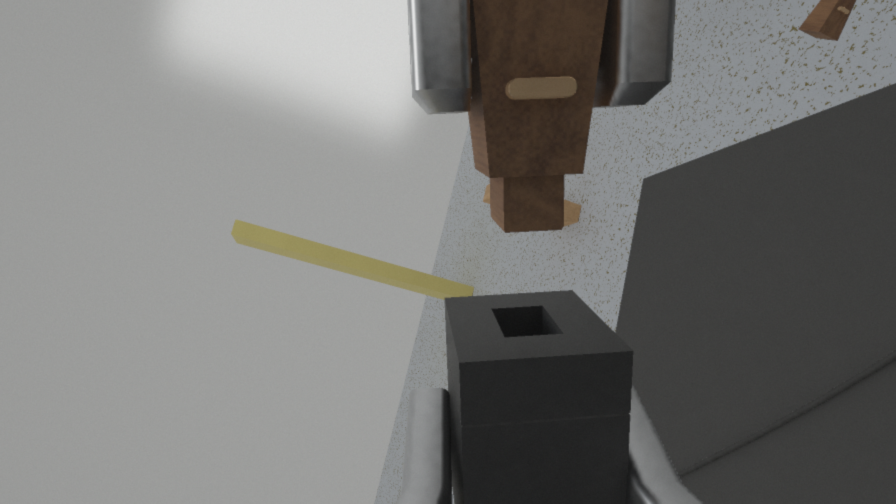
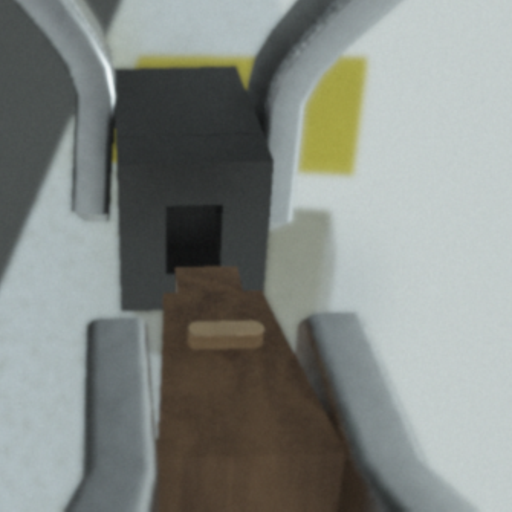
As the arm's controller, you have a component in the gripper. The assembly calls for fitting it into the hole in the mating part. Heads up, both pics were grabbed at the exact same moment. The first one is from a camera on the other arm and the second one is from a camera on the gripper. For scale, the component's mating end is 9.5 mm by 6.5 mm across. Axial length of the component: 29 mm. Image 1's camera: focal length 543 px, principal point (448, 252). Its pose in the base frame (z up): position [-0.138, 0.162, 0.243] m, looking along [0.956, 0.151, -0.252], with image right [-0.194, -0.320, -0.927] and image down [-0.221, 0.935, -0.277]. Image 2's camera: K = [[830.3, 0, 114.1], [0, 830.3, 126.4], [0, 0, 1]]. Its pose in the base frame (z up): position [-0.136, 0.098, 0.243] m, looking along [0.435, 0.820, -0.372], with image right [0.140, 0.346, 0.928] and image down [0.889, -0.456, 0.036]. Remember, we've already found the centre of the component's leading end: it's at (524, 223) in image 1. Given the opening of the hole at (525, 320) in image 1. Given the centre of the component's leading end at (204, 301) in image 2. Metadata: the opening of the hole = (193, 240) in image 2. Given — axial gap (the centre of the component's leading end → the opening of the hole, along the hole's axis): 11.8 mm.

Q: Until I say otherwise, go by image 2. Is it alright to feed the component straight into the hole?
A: Yes. It's lined up and straight, so push it straight in.
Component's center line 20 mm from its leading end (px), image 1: (523, 39)
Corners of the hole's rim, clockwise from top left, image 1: (491, 308), (542, 305), (563, 333), (504, 337)
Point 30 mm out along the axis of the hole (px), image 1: (523, 57)
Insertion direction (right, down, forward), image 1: [0.04, 0.97, 0.23]
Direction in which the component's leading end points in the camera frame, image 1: [0.04, 0.97, 0.23]
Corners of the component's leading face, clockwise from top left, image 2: (176, 267), (234, 266), (231, 334), (175, 335)
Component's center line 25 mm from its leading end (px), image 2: (238, 496)
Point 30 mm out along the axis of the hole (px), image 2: (227, 431)
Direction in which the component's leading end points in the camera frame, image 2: [-0.01, -0.44, 0.90]
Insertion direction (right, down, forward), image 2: [-0.01, -0.44, 0.90]
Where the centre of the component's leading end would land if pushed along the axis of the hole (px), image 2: (193, 240)
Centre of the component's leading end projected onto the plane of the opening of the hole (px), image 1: (525, 320)
